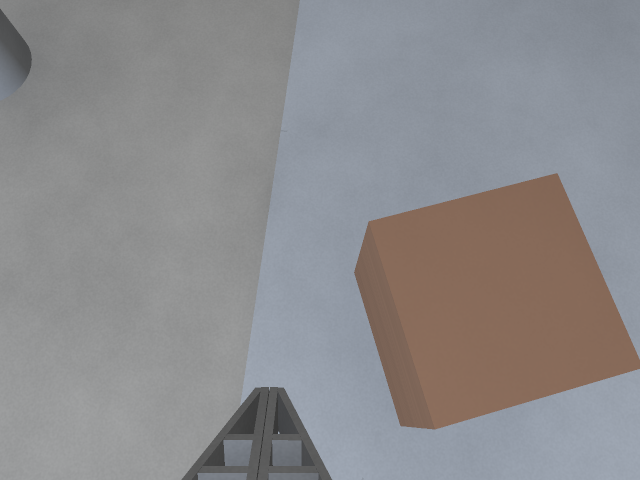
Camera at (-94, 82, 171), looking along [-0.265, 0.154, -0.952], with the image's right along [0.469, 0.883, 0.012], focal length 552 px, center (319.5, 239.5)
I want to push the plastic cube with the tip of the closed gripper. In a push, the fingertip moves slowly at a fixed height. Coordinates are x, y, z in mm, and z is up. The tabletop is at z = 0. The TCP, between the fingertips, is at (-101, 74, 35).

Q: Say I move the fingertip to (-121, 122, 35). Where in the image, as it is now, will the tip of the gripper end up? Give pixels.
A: (401, 244)

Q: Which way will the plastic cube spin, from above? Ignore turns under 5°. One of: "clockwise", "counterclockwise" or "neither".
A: clockwise
